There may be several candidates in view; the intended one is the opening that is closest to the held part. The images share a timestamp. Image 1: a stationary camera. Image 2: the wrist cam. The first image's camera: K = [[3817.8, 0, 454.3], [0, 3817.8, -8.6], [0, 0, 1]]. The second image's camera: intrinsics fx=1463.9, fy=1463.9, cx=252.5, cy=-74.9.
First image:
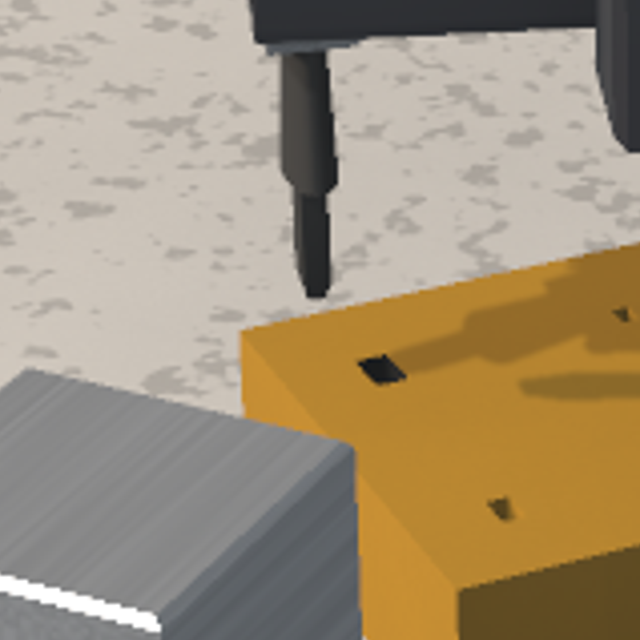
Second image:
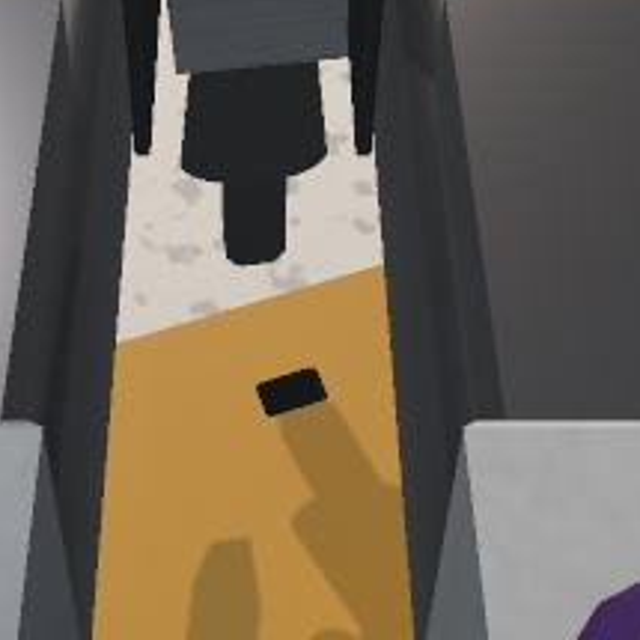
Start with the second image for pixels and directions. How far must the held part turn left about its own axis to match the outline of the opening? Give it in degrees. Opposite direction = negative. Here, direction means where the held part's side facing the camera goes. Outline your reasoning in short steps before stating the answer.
Across its bottom, its midline runs from [235, 258] to [272, 254]
Matched to the opening, that would run from [236, 261] to [271, 251]
So it's rolled about 12° left
So: -12
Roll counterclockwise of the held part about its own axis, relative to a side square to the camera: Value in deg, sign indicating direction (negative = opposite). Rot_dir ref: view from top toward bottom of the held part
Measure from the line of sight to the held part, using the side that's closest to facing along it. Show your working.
Across its bottom, its midline runs from [235, 258] to [272, 254]
Square to the camera, that would run from [235, 256] to [272, 256]
So it's rolled about 8° counterclockwise
So: 8
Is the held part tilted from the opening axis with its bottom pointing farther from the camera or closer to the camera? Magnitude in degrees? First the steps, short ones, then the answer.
Bottom at [253, 256]
20 mm back along its center line: [253, 67]
If it were straight, that would be at [253, 67]
The difference has a component of 0.0 px farther from the camera
At about 11.31 px/mm, that's 0.0 / 11.31 = 0.0 mm
Its top leans asin(0.0 / 20) = 0° that way
So: 0°
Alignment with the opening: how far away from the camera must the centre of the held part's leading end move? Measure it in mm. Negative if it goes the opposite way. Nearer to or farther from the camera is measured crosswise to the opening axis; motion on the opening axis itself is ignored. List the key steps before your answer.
The second image: bottom at [253, 256], opening at [291, 391]
The first image: bottom at [314, 292], opening at [381, 370]
Let g be the gap along the axis, d the offset away from the second image's camera, and s the offset to the right in the second image
s ≈ -2.9 mm
In the second image it looks 9.3 mm out along the axis: 0.52 g + 0.85 d + 0.02 s = 9.3
In the first image it looks 6.6 mm out along the axis: 0.88 g - 0.01 d + 0.47 s = 6.6
Solving: g = 9.1 mm, d = 5.4 mm
So: -5.4
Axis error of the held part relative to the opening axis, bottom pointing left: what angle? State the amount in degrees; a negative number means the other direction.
0
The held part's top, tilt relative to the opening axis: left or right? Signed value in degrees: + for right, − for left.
0
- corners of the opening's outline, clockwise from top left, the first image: [354, 361], [386, 354], [409, 378], [376, 386]
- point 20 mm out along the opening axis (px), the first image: [374, 155]
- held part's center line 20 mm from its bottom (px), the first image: [304, 70]
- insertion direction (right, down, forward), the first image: [0.02, 0.92, 0.39]
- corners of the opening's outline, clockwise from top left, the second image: [254, 384], [314, 365], [329, 398], [267, 418]
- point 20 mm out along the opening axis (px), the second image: [296, 224]
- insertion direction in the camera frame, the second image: [0.00, 0.76, 0.65]
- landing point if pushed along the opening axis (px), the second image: [253, 328]
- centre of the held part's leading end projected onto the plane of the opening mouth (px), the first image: [318, 389]
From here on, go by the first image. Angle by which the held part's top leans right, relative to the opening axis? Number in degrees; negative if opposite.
0
